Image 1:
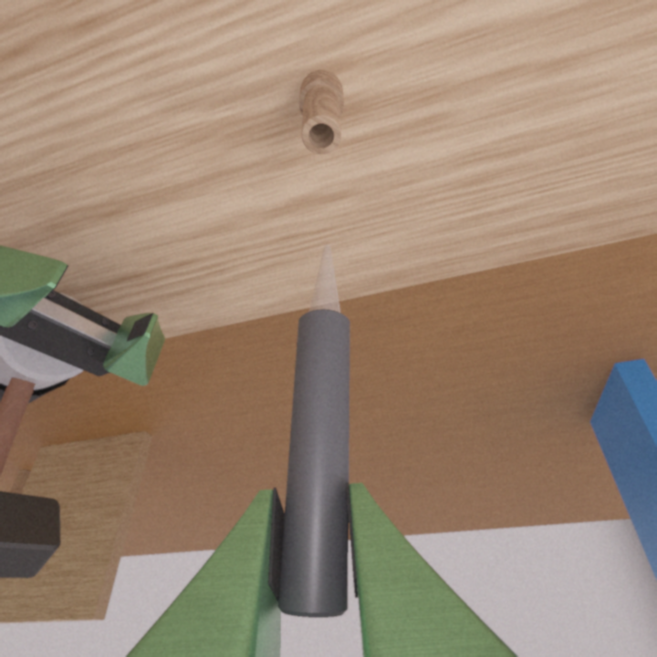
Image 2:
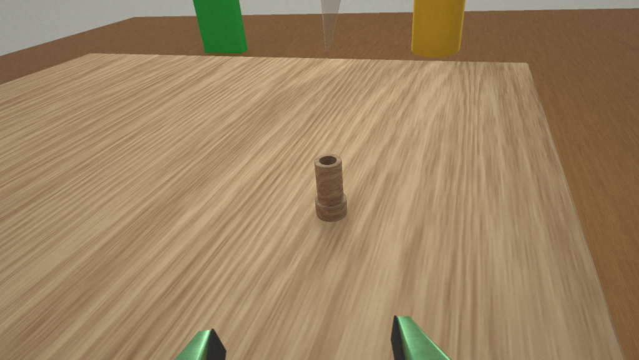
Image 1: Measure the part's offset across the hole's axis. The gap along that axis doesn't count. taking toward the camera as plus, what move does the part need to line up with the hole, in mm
+3 mm

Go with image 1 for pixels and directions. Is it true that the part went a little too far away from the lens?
Yes

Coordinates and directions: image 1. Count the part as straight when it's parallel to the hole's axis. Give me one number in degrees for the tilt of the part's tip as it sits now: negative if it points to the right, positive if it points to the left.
-2°

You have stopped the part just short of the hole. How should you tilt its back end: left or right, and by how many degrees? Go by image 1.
Right, 2°

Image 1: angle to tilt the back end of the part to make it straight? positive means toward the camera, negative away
+11°

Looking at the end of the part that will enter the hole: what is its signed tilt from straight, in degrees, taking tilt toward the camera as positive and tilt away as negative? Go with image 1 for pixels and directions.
11°

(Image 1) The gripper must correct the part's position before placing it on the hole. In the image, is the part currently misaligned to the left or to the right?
To the right

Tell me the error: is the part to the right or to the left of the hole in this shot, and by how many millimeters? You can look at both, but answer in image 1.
To the right, 2 millimeters

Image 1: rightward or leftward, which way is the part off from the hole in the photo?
rightward
